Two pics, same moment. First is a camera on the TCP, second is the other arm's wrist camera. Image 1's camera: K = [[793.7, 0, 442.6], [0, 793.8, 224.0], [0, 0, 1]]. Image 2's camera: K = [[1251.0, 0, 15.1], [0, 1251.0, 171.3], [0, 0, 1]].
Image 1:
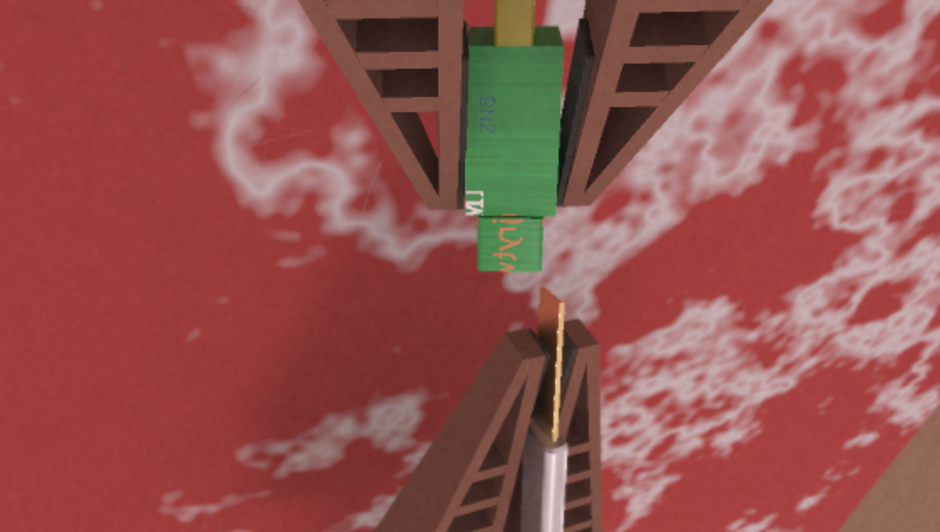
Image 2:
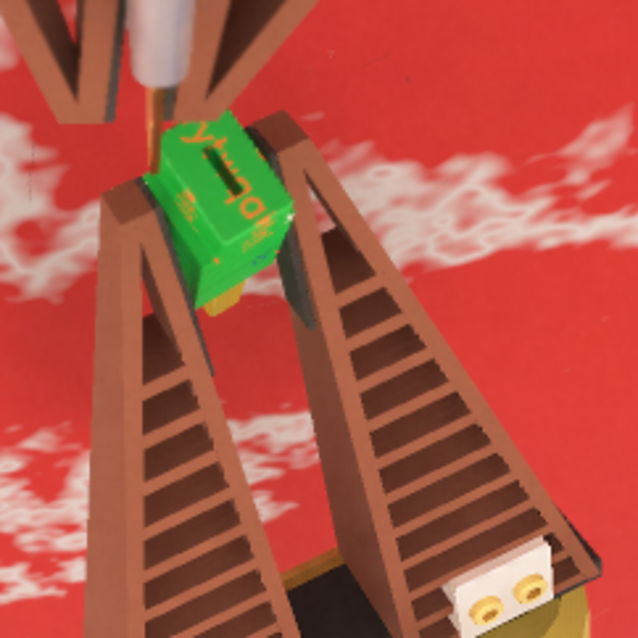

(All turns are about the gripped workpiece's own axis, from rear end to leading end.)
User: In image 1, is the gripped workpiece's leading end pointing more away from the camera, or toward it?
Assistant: Away

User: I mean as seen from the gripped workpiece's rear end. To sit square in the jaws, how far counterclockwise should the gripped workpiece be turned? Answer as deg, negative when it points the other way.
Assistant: 6
